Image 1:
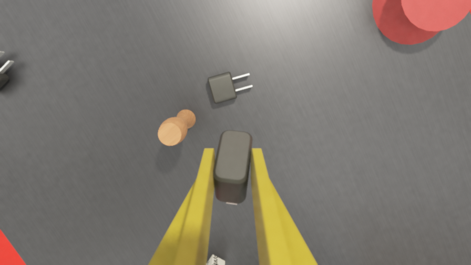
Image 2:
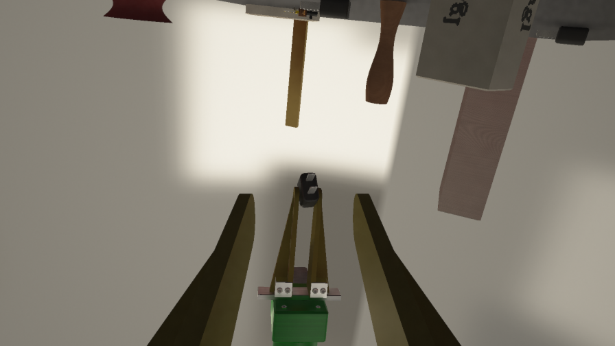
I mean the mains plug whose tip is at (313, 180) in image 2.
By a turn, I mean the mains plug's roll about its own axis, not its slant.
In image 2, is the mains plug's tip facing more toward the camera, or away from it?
Toward

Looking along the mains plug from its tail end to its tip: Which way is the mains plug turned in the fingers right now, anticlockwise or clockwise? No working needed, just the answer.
Clockwise
